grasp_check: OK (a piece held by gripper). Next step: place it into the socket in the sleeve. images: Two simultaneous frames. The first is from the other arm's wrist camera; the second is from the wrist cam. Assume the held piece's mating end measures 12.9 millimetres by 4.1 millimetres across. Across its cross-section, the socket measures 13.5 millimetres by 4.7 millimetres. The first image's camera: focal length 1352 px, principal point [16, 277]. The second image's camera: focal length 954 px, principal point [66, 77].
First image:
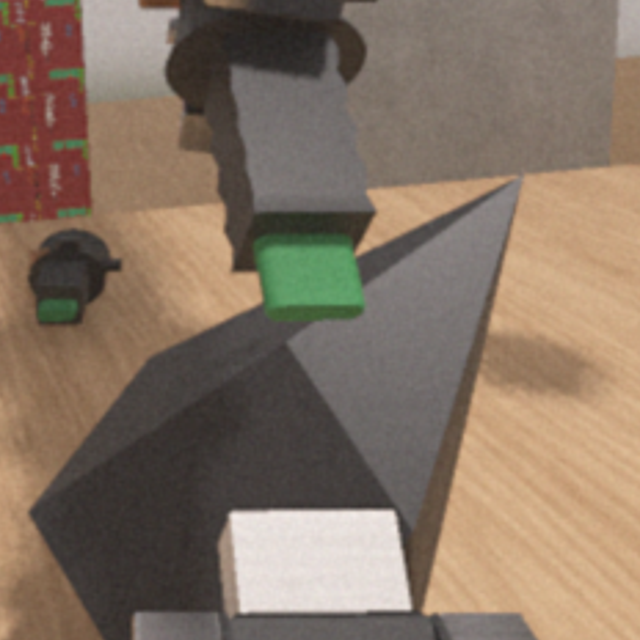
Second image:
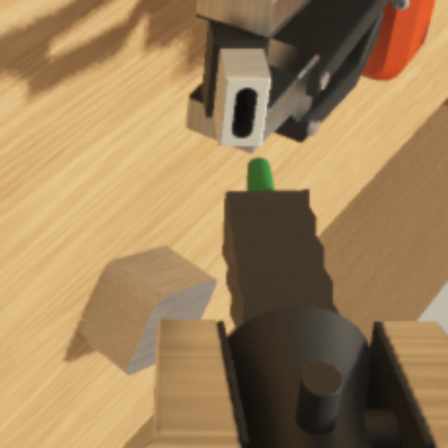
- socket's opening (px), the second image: [244, 113]
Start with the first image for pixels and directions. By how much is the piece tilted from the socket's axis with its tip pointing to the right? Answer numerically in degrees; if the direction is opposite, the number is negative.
3
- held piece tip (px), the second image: [257, 182]
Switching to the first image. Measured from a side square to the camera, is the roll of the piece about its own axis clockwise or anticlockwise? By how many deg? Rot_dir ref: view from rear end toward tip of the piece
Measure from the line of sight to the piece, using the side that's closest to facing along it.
anticlockwise, 20°
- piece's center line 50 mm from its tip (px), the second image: [301, 423]
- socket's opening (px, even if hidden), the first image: [304, 524]
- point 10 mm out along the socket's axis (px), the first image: [293, 443]
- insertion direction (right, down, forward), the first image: [0.01, 0.85, -0.52]
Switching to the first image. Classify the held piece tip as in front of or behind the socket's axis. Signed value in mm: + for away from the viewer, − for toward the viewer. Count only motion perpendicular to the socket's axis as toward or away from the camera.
3.3
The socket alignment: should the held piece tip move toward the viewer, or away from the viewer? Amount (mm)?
toward, 3.3 mm
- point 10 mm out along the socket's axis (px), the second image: [250, 142]
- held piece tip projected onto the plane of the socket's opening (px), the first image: [348, 530]
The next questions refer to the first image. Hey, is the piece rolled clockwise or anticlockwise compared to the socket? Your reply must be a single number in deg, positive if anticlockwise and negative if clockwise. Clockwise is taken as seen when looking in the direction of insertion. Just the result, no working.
4
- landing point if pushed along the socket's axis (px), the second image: [237, 92]
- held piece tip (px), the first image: [316, 313]
